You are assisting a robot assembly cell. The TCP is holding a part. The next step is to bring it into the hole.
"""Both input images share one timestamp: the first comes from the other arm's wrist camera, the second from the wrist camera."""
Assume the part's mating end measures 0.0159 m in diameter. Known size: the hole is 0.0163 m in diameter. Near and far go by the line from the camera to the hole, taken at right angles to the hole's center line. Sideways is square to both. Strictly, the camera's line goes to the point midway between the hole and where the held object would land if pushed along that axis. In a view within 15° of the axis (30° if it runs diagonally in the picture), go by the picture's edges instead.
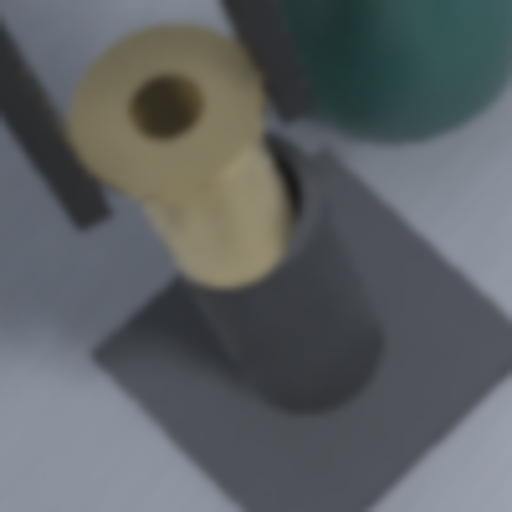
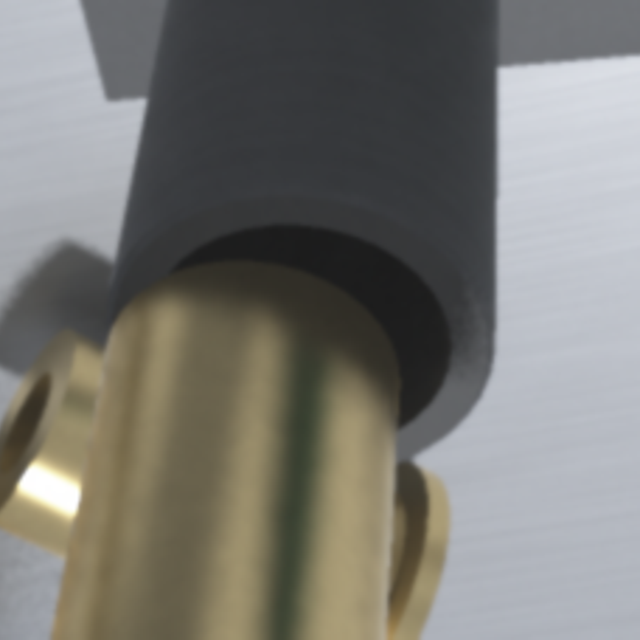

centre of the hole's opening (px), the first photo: [238, 202]
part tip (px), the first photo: [230, 227]
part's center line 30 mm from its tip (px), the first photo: [172, 119]
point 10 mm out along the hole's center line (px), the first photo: [220, 168]
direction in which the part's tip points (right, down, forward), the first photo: [0.02, 0.46, 0.89]
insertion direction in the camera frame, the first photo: [0.02, 0.46, 0.89]
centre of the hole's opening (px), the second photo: [298, 341]
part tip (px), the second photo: [252, 373]
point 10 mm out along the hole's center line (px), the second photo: [283, 488]
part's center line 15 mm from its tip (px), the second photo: [223, 602]
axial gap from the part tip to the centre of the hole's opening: 0.2 mm
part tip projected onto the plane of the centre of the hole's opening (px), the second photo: [252, 370]
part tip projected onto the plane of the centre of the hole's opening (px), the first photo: [230, 227]

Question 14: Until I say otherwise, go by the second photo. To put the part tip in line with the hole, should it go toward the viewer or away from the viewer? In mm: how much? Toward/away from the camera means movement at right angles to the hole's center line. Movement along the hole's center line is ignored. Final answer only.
toward, 2.6 mm

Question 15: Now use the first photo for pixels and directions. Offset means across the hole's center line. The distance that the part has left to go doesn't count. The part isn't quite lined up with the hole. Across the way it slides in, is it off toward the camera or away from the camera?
toward
